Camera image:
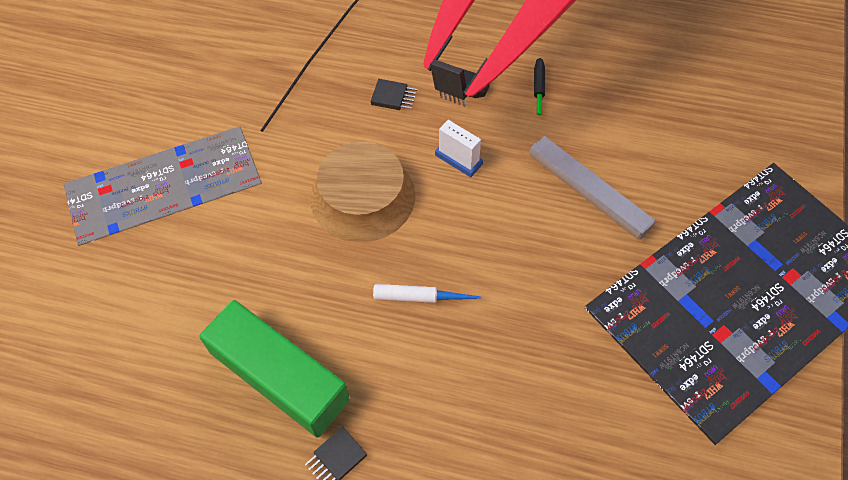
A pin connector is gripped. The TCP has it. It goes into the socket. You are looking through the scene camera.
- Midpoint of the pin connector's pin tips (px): [453, 101]
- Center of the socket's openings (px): [460, 133]
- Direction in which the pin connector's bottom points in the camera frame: [0.16, 0.57, 0.81]
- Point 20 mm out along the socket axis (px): [461, 115]
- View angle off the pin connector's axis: 45°
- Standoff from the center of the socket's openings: 34.8 mm
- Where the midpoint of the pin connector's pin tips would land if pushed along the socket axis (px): [451, 134]
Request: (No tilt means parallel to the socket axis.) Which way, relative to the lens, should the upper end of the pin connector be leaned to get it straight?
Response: Toward the lens
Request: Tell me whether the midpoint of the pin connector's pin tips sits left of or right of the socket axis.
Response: Left
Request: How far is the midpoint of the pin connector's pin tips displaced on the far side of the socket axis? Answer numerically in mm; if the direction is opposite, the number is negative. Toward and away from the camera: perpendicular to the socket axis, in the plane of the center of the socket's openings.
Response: -0.9
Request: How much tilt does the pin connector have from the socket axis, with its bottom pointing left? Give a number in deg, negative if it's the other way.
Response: -9
